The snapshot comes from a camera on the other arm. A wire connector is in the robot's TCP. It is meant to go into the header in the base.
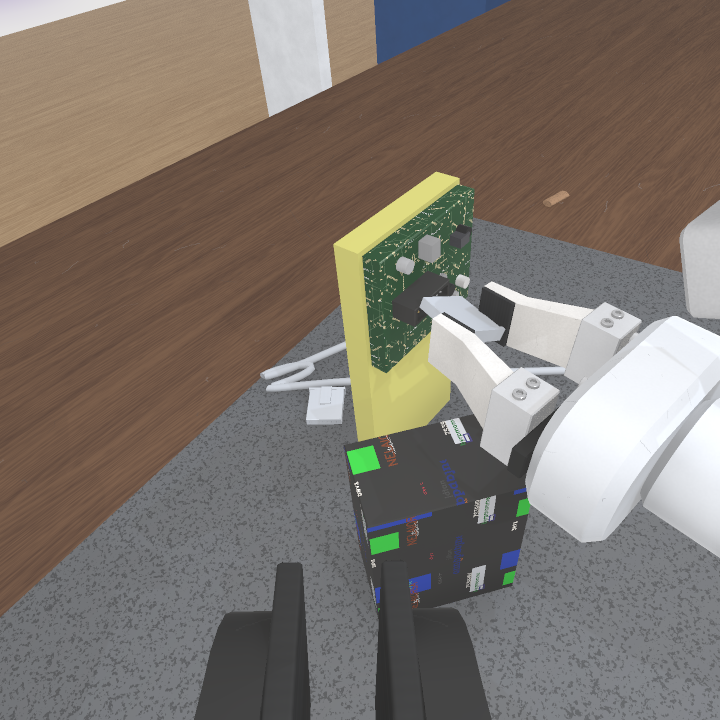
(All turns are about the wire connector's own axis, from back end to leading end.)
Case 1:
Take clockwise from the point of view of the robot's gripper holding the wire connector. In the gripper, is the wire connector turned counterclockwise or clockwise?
clockwise

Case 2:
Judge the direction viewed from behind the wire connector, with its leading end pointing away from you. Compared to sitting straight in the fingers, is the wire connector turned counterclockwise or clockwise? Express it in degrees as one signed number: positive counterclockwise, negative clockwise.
-19.4

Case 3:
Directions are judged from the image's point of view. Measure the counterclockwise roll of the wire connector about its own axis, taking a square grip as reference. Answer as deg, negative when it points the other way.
-19.4

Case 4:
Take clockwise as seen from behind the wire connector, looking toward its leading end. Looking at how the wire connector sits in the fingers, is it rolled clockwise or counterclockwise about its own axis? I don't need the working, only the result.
clockwise
